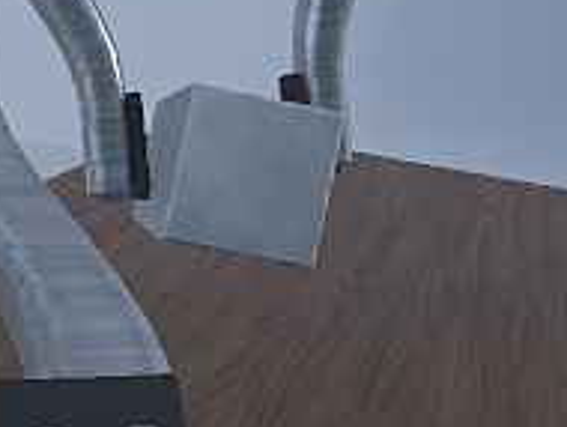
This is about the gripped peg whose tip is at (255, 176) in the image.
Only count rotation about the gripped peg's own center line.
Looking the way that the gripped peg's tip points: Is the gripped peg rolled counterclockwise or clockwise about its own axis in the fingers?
counterclockwise
